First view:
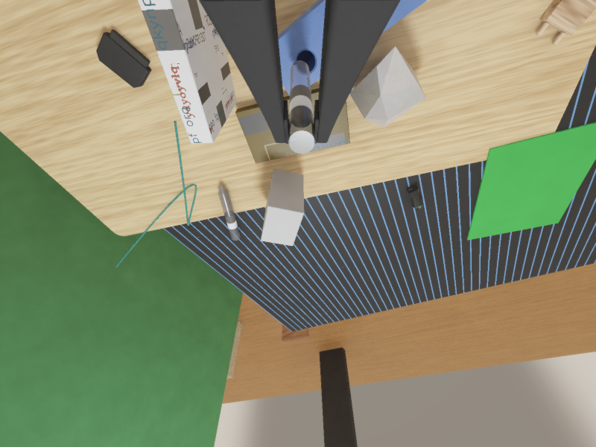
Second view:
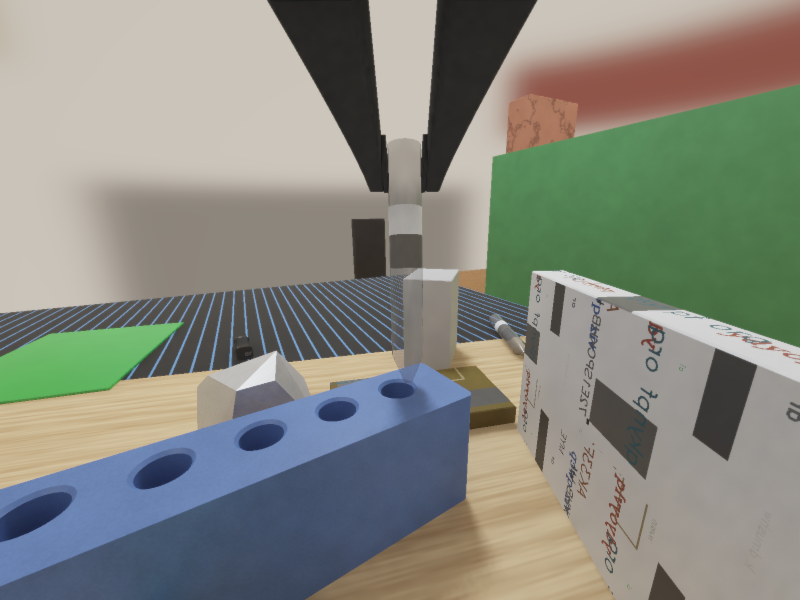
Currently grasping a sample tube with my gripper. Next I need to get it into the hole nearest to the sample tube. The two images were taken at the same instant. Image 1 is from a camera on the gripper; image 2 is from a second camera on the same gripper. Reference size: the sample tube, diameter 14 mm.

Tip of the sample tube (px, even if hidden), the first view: [299, 64]
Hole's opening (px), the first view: [305, 62]
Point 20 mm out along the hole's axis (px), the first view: [306, 67]
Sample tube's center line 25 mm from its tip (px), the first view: [300, 78]
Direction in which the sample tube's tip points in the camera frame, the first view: [-0.02, -0.81, 0.58]
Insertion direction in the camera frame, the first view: [-0.01, -0.70, 0.72]
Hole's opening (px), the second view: [397, 388]
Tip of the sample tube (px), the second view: [408, 381]
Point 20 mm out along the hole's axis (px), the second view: [396, 346]
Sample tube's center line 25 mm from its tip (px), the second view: [407, 326]
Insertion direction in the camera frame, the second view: [0.01, 0.96, 0.27]
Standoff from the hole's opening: 3 mm
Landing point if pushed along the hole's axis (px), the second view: [408, 387]
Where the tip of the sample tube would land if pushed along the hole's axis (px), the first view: [299, 63]
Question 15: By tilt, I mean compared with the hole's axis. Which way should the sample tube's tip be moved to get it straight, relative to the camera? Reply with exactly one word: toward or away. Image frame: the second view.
away
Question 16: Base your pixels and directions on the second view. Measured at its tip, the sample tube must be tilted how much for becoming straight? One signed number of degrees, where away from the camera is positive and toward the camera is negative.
+10°
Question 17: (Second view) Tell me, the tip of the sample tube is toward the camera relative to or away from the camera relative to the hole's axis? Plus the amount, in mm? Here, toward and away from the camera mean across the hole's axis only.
Away, 1 mm
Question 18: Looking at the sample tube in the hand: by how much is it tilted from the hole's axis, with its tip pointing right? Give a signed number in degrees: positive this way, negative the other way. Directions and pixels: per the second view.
0
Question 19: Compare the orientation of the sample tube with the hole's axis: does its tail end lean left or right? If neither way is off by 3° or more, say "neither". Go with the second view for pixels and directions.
neither
